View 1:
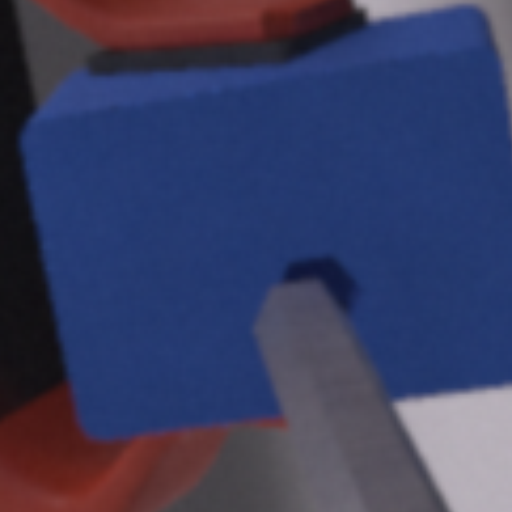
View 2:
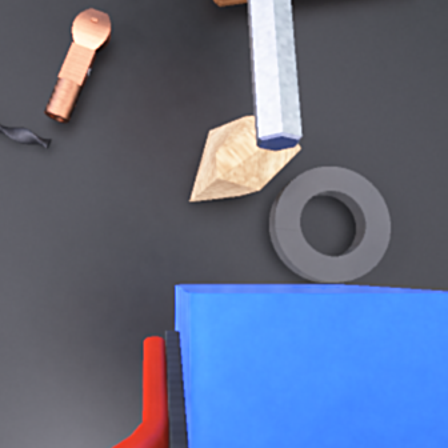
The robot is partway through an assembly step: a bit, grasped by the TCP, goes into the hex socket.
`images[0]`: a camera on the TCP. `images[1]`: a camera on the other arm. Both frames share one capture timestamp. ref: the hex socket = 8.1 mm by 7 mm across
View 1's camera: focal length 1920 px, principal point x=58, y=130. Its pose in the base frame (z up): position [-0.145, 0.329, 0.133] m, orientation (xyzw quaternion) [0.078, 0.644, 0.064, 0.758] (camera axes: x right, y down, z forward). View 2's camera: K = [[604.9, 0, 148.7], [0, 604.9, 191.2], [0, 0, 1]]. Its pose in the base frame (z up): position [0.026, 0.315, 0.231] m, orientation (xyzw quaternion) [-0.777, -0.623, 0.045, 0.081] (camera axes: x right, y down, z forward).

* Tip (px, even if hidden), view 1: x=299, y=320
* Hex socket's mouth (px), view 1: x=317, y=295
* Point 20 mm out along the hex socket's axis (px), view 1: x=309, y=371
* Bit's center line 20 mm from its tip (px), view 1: x=336, y=404
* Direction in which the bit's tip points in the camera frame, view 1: [0.00, -0.19, 0.98]
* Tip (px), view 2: x=278, y=143
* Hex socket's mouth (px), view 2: x=315, y=287
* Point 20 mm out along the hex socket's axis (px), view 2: x=311, y=154
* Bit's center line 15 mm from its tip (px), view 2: x=272, y=56
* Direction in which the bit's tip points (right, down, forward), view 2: [0.00, 0.95, -0.30]
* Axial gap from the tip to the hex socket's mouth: 21.7 mm
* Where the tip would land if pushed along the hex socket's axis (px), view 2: x=282, y=287
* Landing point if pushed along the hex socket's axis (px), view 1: x=309, y=244

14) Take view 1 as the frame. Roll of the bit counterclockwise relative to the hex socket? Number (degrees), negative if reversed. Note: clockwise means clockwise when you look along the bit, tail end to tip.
-3

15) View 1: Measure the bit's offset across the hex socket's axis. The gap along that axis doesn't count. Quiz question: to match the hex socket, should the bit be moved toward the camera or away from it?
Away from it

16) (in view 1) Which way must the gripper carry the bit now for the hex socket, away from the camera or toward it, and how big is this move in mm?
Away from the camera, 4.7 mm.

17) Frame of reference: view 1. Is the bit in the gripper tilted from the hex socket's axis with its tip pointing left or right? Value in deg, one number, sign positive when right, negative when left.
-9

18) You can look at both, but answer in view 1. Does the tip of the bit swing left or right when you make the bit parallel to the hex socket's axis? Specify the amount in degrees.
9° right

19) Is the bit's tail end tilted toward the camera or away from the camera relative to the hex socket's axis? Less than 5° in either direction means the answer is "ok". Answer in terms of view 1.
ok

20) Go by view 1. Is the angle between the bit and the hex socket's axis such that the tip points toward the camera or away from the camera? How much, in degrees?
3° away
